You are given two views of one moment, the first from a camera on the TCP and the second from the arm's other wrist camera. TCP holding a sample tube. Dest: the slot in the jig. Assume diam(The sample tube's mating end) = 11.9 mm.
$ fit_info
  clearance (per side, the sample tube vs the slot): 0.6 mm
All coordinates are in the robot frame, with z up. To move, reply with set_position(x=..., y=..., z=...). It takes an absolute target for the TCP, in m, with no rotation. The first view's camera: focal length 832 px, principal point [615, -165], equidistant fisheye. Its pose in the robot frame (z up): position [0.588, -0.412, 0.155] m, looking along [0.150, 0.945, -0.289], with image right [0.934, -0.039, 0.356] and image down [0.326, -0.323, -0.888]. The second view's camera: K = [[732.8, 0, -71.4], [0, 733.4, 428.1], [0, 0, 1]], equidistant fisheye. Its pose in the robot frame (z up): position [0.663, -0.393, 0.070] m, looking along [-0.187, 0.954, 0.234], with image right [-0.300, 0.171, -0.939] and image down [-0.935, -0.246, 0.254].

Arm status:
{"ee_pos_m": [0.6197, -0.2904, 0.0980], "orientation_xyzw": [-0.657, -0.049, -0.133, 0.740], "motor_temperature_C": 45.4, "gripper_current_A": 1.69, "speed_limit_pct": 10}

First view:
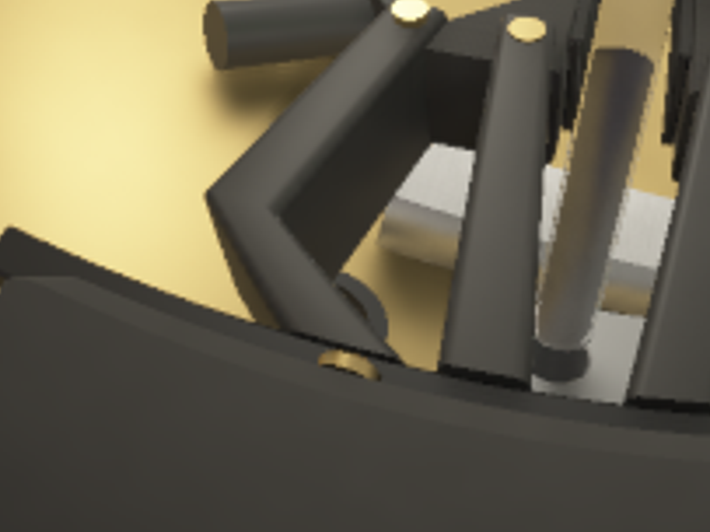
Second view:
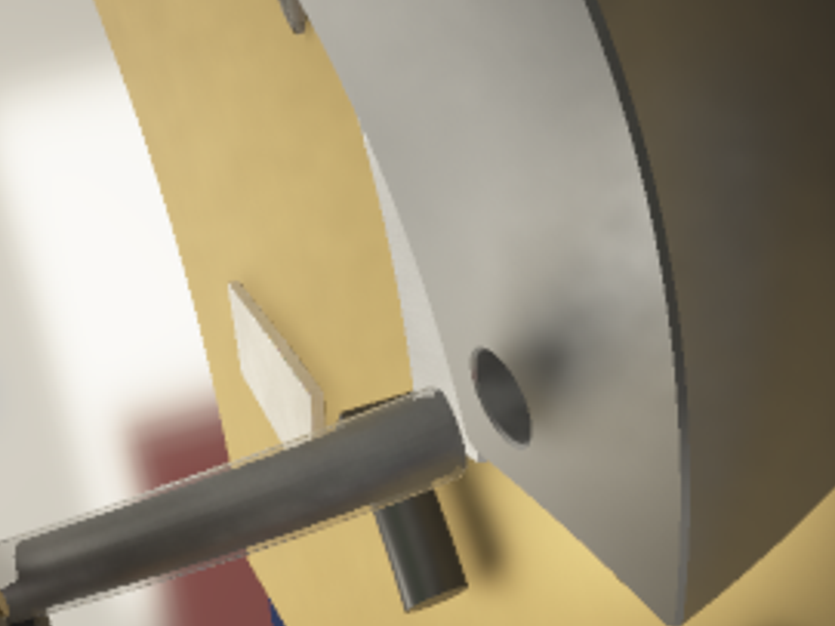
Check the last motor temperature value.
45.4 C

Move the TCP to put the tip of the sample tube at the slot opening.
set_position(x=0.6215, y=-0.2901, z=0.0897)
